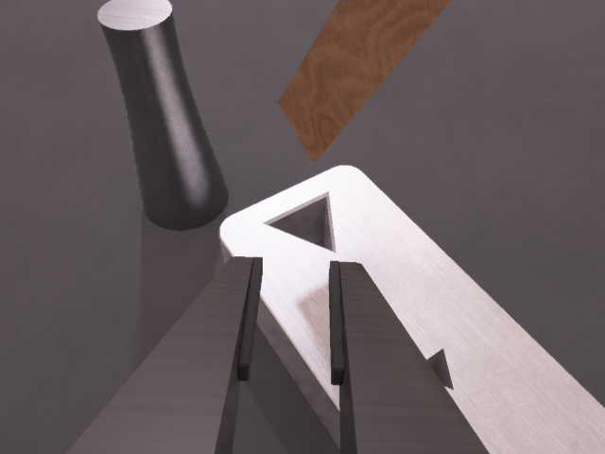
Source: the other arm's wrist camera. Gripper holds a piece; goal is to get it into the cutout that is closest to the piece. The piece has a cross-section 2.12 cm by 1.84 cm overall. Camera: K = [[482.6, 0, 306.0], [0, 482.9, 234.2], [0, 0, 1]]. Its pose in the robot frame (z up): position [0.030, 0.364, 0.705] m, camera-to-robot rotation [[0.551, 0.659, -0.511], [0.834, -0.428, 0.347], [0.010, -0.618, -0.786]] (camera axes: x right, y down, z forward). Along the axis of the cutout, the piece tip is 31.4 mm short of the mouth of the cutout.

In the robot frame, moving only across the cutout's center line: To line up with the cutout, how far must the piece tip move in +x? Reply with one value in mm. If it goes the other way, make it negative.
6.8
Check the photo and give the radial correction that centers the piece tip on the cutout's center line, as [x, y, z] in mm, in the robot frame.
[6.8, -4.7, 0.0]
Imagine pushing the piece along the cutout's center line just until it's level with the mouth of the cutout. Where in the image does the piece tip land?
(309, 202)
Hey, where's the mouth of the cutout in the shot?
(308, 221)
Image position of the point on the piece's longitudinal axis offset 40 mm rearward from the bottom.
(388, 25)
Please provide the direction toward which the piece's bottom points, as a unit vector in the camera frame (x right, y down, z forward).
[-0.42, 0.40, 0.81]
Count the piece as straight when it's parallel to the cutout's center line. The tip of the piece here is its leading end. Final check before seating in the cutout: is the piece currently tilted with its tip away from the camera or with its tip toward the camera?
It is tilted with its tip 11° away from the camera.
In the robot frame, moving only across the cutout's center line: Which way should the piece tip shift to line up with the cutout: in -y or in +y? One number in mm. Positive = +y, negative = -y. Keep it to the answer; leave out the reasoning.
-4.7
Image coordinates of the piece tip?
(311, 129)
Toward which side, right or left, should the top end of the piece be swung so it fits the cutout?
left
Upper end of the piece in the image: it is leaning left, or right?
right
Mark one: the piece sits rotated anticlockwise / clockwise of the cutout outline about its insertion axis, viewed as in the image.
clockwise
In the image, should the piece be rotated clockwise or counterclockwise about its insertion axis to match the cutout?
counterclockwise
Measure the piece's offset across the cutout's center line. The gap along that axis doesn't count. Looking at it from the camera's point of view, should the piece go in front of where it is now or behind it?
front
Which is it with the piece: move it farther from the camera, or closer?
Move it closer to the camera, 8.3 mm.
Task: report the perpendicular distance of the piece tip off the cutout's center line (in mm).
8.3 mm
